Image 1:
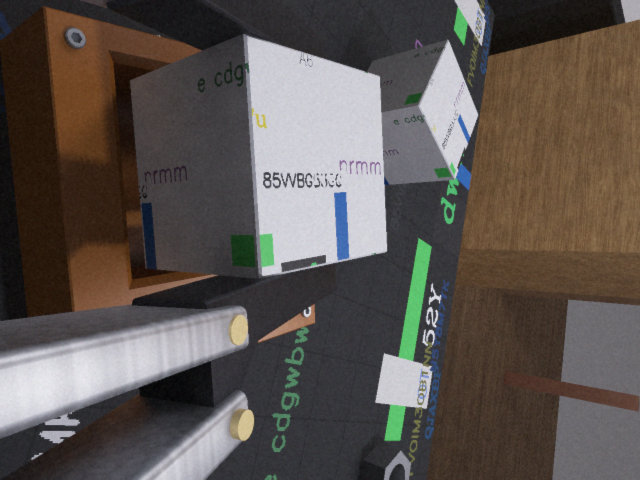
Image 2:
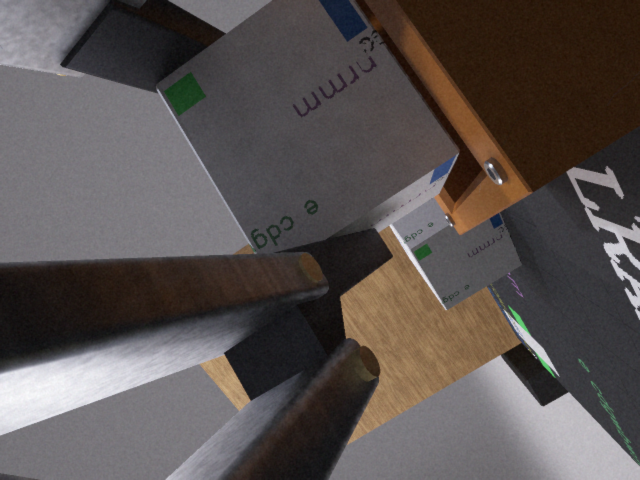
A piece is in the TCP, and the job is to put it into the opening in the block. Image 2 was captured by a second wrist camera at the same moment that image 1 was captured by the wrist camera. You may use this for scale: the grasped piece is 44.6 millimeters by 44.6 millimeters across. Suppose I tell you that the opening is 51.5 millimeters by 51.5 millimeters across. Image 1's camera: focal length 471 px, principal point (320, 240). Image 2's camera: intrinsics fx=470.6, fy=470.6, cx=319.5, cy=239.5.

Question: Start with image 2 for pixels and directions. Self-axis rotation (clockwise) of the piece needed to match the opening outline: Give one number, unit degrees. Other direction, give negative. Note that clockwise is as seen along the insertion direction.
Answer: 0
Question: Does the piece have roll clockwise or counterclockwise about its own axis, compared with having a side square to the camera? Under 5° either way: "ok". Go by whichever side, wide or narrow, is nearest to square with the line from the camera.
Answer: Counterclockwise
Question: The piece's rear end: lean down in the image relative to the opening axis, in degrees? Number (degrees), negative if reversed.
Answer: 0
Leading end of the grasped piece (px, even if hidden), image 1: (212, 176)
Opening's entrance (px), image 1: (215, 173)
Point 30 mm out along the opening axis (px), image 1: (294, 163)
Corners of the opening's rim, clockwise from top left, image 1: (117, 60), (276, 92), (285, 254), (136, 280)
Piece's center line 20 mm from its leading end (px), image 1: (262, 170)
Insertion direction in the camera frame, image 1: [-0.76, -0.01, 0.65]
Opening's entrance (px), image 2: (396, 100)
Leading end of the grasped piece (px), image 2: (394, 96)
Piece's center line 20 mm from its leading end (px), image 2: (321, 145)
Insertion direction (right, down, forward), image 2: [0.83, -0.54, -0.11]
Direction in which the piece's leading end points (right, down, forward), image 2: [0.83, -0.54, -0.11]
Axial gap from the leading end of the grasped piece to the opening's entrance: 0.2 mm
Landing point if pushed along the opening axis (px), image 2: (394, 96)
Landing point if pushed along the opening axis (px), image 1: (212, 176)
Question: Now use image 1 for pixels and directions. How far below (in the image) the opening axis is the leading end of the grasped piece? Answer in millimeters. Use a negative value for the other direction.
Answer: 0.7
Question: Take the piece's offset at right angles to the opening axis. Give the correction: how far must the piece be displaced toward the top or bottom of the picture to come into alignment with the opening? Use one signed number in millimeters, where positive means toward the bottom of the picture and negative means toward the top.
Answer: -0.7 mm
